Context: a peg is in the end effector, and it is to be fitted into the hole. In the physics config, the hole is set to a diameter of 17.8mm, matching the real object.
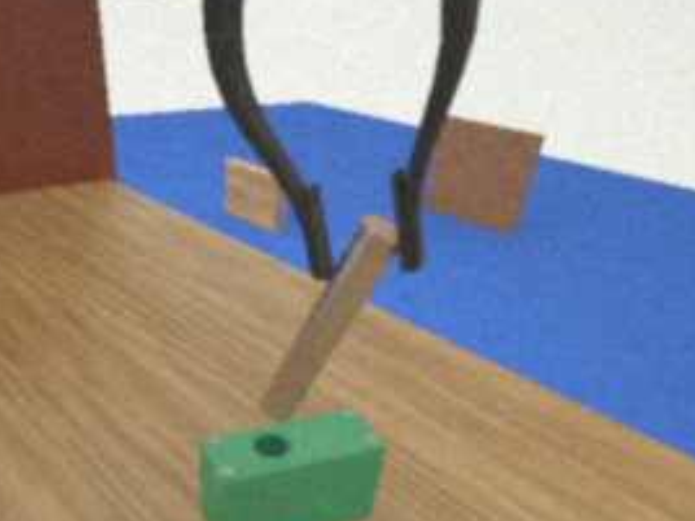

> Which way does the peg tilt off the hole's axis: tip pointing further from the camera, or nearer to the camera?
Further
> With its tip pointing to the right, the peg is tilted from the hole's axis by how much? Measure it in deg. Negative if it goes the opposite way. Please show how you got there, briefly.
Tip at (275, 408)
50 mm back along its center line: (325, 325)
If it were straight, that would be at (283, 307)
The difference has a component of 43.0 px to the right
At about 2.49 px/mm, that's 43.0 / 2.49 = 17.3 mm
Its tail end leans asin(17.3 / 50) = 20° that way, so its tip points to the left
So: -20
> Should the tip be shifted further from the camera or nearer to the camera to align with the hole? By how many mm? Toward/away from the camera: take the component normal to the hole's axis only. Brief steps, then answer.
Tip at (275, 408), hole at (272, 444)
Gap along the axis ≈ 21.0 mm
Pushed straight in, it lands at (272, 443)
Its miss has a component of 0.4 px further from the camera
Scale that way ≈ 1.3 px/mm
Offset = 0.4 / 1.3 = 0.3 mm
So: Nearer, 0.3 mm
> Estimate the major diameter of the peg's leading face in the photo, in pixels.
36 px
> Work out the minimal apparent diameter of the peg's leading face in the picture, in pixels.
23 px
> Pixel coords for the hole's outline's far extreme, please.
(273, 432)
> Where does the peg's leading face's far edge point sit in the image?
(277, 396)
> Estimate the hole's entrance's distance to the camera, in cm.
27.3 cm
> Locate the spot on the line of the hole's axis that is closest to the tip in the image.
(274, 408)
